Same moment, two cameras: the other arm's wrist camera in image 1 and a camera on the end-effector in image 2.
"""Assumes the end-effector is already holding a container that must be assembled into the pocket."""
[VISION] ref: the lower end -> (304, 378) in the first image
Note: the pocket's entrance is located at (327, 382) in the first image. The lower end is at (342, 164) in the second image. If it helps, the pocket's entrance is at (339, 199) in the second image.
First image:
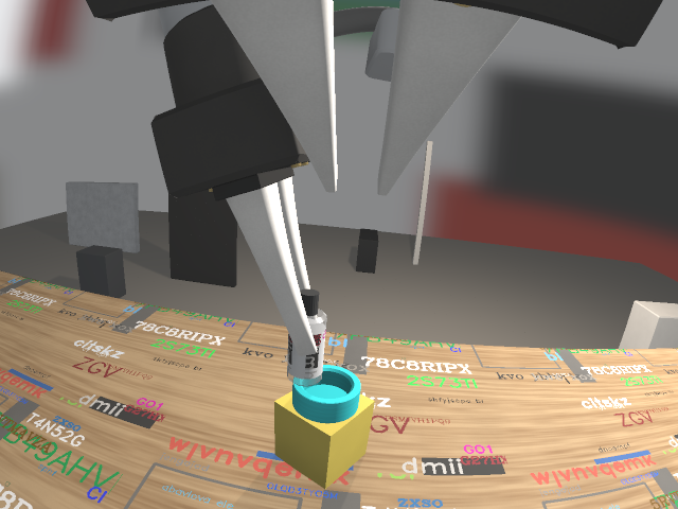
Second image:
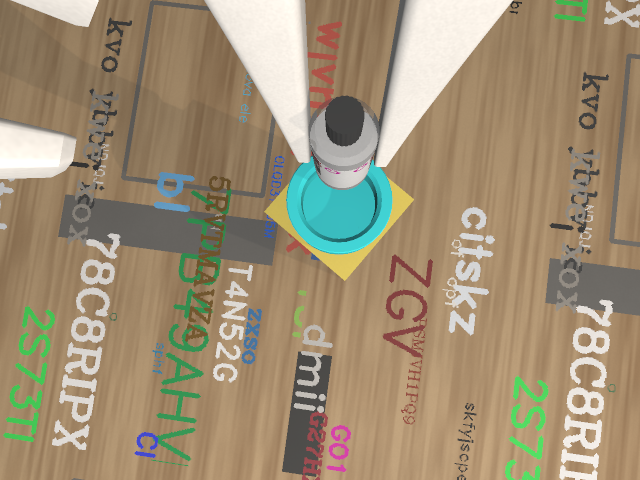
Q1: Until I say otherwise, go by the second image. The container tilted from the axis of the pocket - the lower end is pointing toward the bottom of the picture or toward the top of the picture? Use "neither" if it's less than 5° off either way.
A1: neither

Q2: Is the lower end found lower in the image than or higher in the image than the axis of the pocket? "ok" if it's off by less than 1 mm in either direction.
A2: higher

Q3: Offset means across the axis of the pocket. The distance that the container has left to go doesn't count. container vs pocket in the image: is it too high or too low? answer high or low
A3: high

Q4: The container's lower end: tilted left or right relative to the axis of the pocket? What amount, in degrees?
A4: 0°

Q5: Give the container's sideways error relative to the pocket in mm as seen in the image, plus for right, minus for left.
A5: +1.2 mm

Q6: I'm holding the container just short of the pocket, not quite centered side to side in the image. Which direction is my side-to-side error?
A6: Rightward.
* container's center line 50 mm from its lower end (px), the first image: (308, 303)
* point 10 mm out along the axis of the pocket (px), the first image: (328, 368)
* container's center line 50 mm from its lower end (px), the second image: (344, 122)
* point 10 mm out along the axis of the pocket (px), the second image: (339, 195)
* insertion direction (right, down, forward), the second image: [0.03, 0.07, 1.00]
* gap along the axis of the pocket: 1.3 mm
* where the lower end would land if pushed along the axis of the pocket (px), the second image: (342, 165)
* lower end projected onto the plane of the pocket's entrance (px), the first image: (304, 380)
